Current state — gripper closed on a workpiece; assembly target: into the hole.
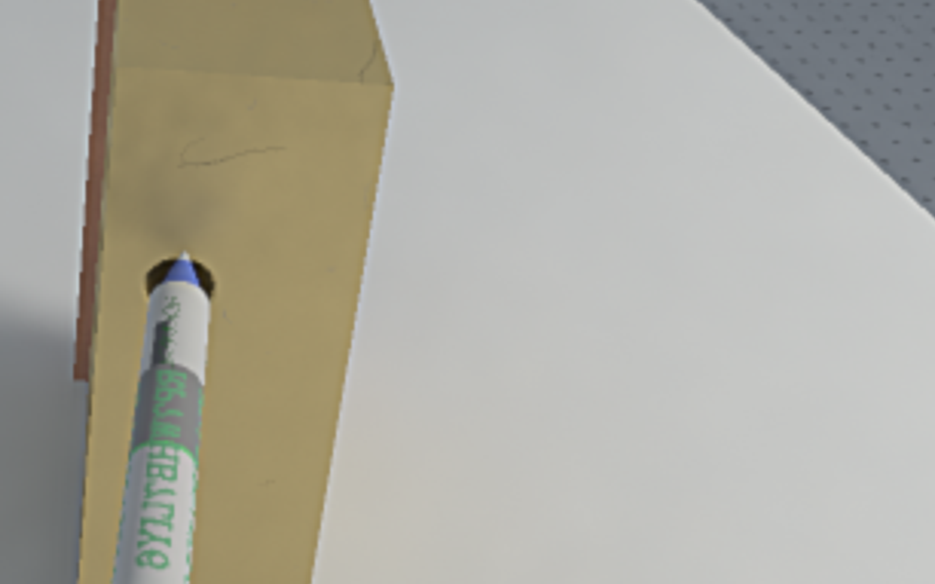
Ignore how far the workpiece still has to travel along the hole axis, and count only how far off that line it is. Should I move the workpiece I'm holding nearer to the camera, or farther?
I should move it farther.
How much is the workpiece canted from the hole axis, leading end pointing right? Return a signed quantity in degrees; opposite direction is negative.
5
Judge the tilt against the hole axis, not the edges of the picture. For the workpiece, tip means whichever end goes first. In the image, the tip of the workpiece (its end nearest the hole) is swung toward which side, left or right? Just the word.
right
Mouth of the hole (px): [179, 288]
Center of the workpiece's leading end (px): [184, 254]
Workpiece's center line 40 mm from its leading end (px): [159, 492]
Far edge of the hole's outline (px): [180, 316]
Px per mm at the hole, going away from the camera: 6.6
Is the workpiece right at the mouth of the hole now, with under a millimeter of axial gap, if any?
Yes
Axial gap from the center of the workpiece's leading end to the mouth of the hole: 0.2 mm
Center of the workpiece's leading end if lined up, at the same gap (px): [179, 289]
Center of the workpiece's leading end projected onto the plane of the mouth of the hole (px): [184, 253]
